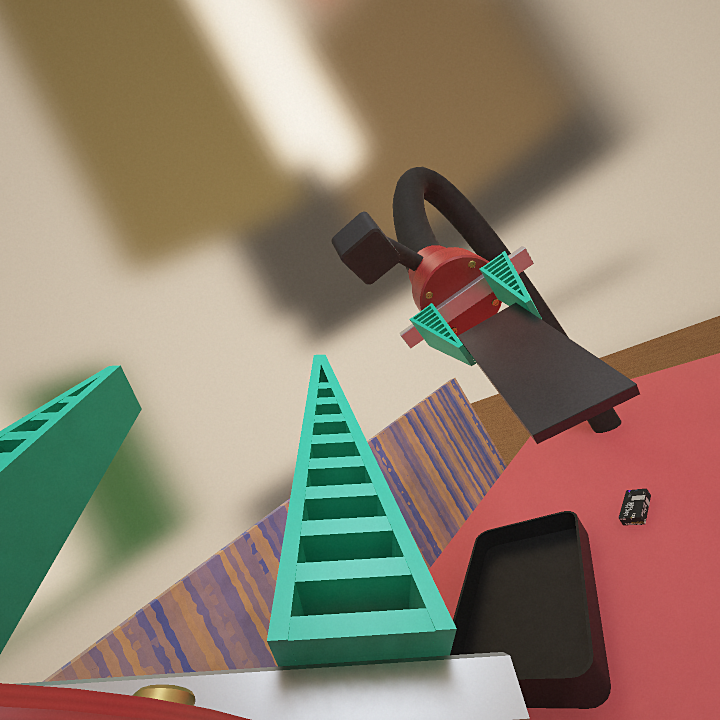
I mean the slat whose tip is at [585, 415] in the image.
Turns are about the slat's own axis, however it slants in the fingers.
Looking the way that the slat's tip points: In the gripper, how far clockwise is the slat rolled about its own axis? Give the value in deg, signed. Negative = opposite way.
-4.6
